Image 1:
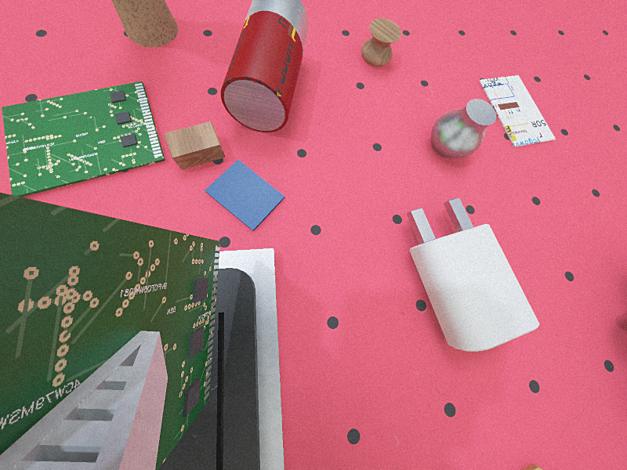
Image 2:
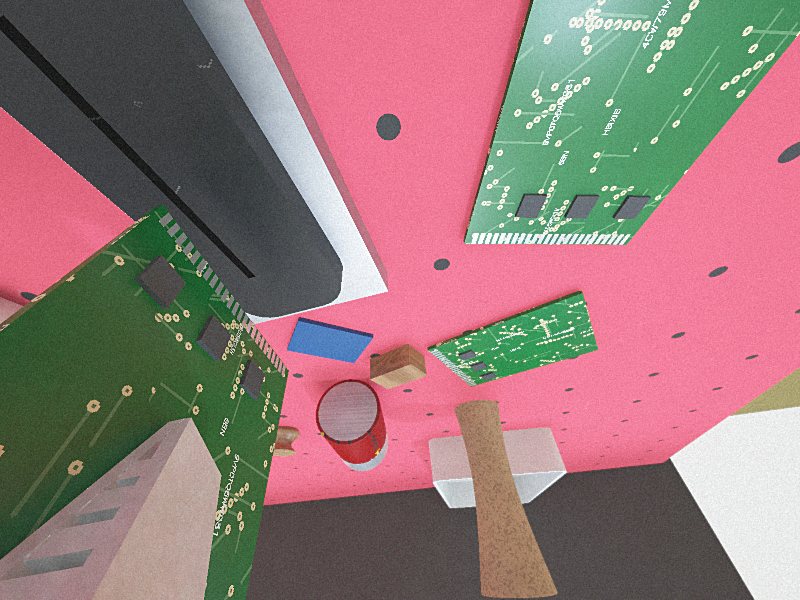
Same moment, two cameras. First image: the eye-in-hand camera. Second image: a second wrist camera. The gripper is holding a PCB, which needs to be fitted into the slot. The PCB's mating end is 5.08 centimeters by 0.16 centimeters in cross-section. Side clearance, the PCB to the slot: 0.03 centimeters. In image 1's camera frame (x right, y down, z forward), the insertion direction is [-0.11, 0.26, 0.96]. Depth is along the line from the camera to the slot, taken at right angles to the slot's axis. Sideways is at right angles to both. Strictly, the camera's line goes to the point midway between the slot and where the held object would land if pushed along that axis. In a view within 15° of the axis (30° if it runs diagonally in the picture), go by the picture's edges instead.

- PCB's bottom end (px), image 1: (212, 316)
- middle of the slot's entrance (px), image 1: (220, 389)
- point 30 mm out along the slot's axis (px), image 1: (186, 441)
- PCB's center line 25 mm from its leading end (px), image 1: (166, 344)
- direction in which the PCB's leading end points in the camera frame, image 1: [0.01, 0.11, 0.99]
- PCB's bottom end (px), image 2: (238, 307)
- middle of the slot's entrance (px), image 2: (166, 190)
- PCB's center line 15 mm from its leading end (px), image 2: (215, 357)
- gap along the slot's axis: 10.7 mm
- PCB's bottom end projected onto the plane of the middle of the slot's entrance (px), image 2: (250, 275)
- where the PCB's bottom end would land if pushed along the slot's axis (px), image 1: (220, 314)
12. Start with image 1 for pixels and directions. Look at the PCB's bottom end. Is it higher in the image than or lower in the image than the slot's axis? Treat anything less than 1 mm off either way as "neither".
higher
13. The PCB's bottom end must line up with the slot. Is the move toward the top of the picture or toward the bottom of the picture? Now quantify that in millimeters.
down, 24.9 mm
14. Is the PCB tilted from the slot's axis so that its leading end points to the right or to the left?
right
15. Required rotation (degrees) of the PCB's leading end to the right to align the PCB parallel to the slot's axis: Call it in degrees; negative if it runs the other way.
-7
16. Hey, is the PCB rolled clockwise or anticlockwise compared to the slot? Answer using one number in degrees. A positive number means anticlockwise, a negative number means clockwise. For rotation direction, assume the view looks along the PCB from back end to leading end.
-6
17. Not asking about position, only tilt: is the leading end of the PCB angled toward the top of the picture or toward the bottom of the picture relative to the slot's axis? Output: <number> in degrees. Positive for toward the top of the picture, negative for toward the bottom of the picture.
+9
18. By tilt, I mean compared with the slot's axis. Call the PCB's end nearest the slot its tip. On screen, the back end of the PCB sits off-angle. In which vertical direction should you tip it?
Up
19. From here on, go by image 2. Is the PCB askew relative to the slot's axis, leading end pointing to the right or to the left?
right
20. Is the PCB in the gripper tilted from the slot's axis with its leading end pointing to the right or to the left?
right
